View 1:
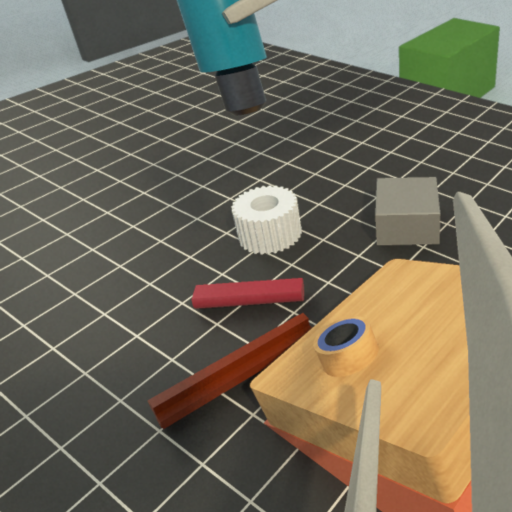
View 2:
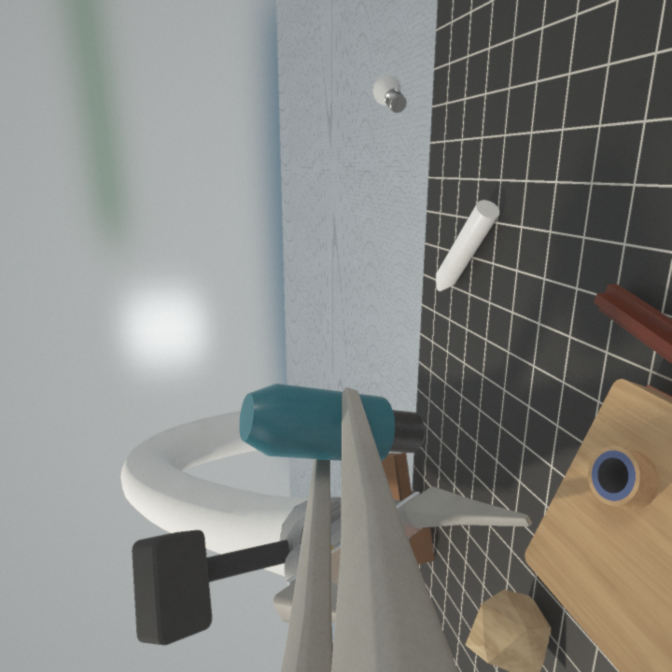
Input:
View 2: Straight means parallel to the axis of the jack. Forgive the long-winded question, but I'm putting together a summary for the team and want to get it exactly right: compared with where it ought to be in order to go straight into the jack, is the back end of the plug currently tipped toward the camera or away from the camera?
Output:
Toward
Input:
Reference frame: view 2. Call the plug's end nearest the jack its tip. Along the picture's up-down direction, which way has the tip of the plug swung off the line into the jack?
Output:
Upward
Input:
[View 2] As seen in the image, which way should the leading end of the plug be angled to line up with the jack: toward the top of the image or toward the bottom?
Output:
bottom
